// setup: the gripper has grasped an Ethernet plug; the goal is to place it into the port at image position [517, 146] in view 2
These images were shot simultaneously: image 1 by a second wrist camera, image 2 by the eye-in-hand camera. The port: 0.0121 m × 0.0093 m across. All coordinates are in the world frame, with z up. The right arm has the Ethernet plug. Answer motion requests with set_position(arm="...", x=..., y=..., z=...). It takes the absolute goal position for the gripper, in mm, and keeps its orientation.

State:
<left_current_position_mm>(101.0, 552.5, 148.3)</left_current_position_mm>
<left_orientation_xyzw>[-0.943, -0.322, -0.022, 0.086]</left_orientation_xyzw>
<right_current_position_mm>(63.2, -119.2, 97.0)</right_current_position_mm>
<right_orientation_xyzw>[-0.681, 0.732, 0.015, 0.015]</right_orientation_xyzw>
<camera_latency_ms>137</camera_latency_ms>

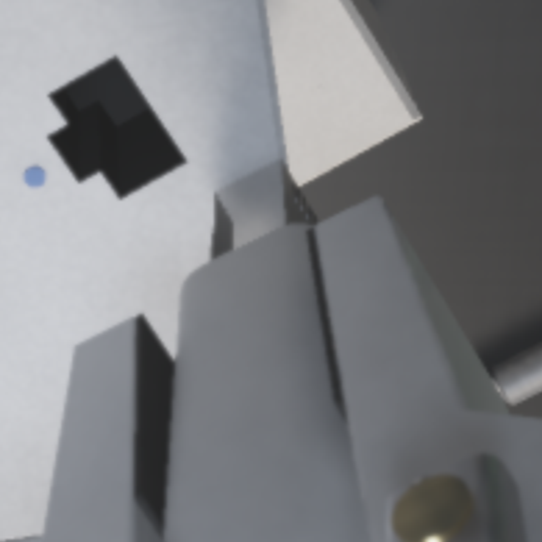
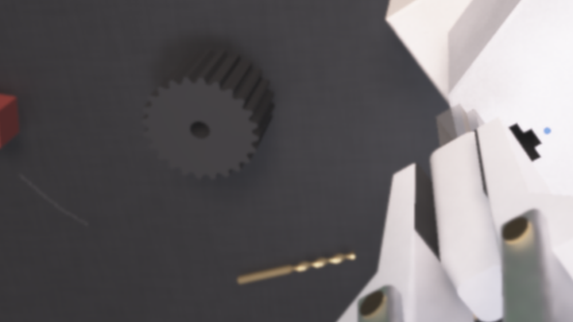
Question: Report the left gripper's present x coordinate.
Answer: 101.0
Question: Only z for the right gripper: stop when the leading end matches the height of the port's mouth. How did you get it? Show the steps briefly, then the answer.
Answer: Now at (63.2, -119.2, 97.0)
Move by (0.0, 0.0, -3.1)
x: 63.2 + 0.0 = 63.2
y: -119.2 + 0.0 = -119.2
z: 97.0 - 3.1 = 93.9
So: set_position(arm="right", x=63.2, y=-119.2, z=93.9)
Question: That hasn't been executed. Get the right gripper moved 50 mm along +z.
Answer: set_position(arm="right", x=63.2, y=-119.2, z=147.0)
